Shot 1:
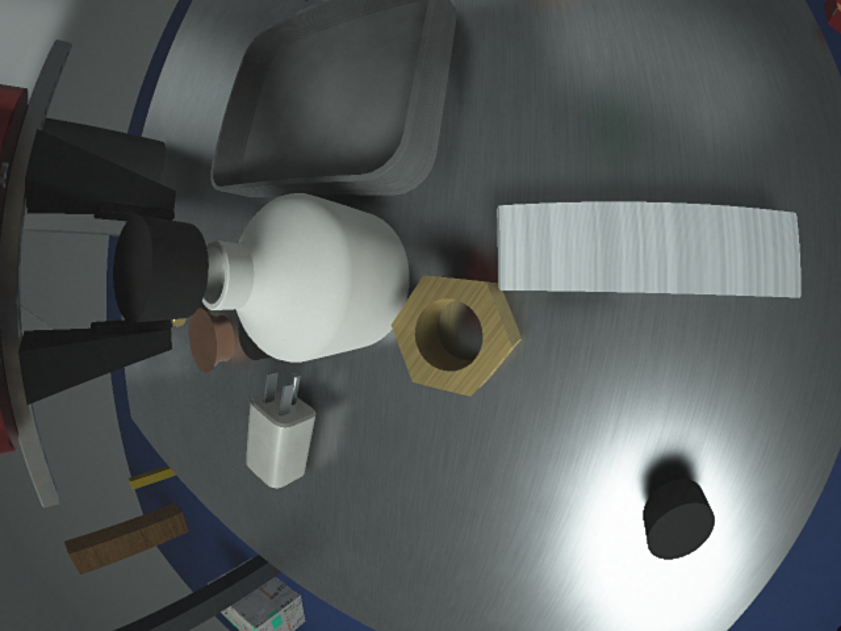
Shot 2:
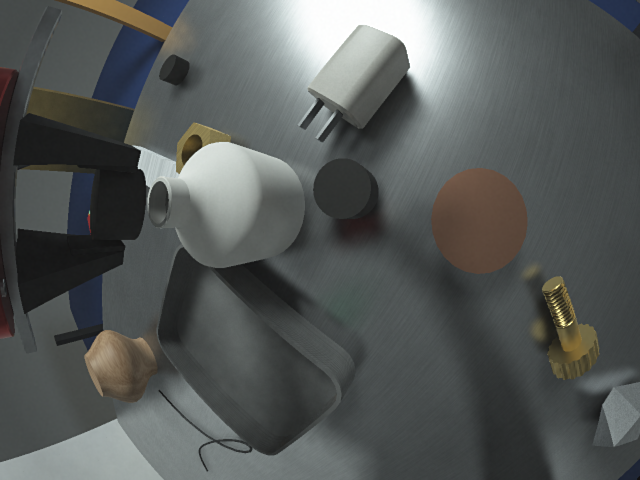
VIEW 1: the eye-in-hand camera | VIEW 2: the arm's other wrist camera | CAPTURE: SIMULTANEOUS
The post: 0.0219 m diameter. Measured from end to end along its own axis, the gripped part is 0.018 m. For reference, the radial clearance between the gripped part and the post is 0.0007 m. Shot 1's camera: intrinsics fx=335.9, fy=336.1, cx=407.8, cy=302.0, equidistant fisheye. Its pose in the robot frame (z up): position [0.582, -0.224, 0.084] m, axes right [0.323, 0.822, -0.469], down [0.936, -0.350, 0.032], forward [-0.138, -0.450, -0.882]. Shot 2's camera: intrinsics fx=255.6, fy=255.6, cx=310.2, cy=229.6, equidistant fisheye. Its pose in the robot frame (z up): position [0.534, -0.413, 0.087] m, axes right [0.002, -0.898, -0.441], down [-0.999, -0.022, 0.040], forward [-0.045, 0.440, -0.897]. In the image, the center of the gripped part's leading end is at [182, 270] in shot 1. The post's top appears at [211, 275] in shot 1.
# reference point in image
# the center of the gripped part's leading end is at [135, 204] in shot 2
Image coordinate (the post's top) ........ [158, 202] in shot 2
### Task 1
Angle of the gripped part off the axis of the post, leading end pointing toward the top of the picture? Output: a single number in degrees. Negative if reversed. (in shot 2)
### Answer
-3
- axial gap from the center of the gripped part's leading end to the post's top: 10.5 mm
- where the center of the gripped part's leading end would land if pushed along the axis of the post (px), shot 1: [211, 271]
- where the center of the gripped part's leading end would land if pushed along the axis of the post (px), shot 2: [157, 204]
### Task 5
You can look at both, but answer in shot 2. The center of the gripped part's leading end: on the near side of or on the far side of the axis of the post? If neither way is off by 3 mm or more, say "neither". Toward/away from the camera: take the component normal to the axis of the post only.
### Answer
neither
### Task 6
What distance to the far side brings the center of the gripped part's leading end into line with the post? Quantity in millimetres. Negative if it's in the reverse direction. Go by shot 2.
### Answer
-0.7
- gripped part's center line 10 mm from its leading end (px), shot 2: [112, 202]
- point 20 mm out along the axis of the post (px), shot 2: [115, 201]
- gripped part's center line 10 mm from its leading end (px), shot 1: [154, 269]
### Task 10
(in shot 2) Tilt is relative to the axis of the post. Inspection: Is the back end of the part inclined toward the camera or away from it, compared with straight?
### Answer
The back end is inclined 9° away from the camera.
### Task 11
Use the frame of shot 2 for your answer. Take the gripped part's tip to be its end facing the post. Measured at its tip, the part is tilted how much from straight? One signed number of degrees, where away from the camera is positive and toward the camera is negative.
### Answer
-9°
